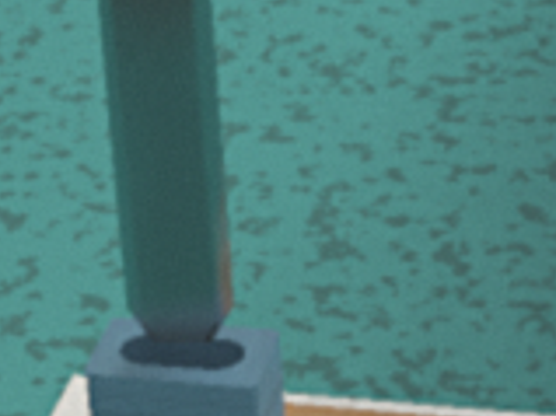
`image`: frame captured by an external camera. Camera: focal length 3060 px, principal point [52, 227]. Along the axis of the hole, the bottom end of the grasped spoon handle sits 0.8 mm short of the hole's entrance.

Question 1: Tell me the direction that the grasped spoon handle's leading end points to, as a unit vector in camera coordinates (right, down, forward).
[0.09, 0.87, 0.49]
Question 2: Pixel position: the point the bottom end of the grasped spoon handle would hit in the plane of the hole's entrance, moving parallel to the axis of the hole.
[183, 343]
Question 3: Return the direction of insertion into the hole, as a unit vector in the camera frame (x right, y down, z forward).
[0.10, 0.87, 0.49]
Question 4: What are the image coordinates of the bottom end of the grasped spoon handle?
[182, 336]
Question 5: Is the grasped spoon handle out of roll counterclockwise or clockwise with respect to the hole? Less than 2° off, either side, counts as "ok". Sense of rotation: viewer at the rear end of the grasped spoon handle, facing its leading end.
Counterclockwise
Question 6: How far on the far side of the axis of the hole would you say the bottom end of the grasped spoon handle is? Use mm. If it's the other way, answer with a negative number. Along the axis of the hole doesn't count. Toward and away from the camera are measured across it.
1.6
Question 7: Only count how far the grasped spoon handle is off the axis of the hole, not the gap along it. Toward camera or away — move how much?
1.6 mm toward the camera.
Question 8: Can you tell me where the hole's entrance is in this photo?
[182, 351]
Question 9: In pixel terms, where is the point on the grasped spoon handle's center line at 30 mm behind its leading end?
[161, 84]
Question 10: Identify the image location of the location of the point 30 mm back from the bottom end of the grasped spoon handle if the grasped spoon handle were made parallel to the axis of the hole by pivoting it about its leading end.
[160, 84]
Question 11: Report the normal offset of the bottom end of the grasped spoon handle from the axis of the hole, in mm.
1.6 mm
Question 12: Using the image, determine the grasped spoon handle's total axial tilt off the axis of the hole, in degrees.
0°
